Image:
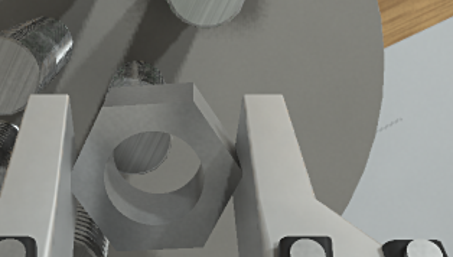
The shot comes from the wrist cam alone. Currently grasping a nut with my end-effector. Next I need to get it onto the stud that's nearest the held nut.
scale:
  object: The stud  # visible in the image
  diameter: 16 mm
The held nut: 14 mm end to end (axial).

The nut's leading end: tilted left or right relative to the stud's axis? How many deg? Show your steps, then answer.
Leading end at [157, 151]
10 mm back along its center line: [154, 171]
If it were straight, that would be at [158, 167]
The difference has a component of 3.3 px left
At about 5.87 px/mm, that's 3.3 / 5.87 = 0.6 mm
Its rear end leans asin(0.6 / 10) = 3° that way, so its leading end points right
Answer: Right, 3 degrees
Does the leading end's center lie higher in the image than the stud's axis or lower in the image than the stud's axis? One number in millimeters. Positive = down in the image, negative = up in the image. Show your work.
Leading end at [157, 151], stud at [133, 138]
Gap along the axis ≈ 8.7 mm
Pushed straight on, it lands at [156, 140]
Its miss has a component of 2.1 px down in the image
Scale that way ≈ 4.92 px/mm
Offset = 2.1 / 4.92 = 0.4 mm
Answer: 0.4
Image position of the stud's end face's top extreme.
[133, 102]
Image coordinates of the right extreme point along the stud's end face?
[169, 138]
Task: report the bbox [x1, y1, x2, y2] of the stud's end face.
[96, 102, 169, 173]
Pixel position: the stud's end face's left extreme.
[96, 138]
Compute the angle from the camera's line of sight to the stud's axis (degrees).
14 degrees
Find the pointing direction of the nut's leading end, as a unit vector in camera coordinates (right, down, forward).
[0.06, -0.25, 0.97]
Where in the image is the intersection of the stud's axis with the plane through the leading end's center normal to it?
[132, 149]
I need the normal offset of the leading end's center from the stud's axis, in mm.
4.7 mm
